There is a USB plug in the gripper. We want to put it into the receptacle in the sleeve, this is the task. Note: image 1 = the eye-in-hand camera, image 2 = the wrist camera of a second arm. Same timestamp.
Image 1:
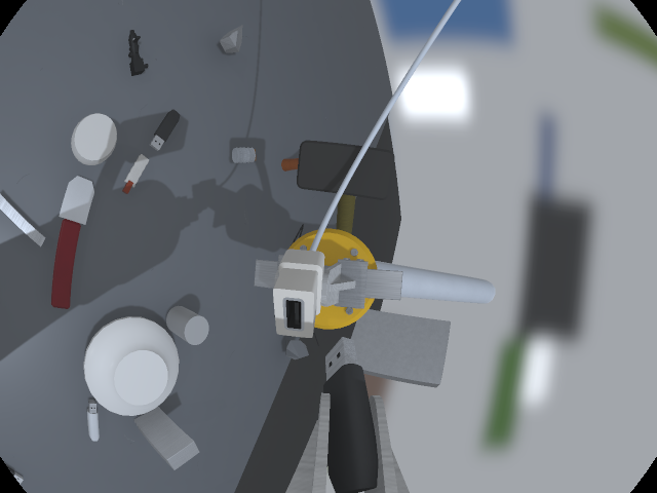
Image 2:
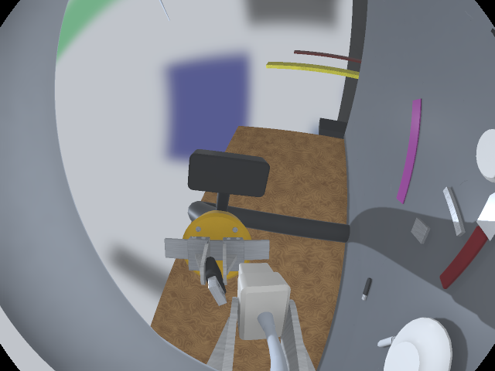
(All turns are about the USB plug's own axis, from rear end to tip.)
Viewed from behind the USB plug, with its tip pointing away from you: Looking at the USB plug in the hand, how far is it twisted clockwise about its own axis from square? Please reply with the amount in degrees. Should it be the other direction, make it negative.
24
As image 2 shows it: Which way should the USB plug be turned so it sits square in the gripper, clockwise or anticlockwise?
Clockwise
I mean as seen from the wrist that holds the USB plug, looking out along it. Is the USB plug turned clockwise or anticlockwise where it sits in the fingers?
Clockwise
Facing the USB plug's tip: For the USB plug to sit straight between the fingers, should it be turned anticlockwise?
No
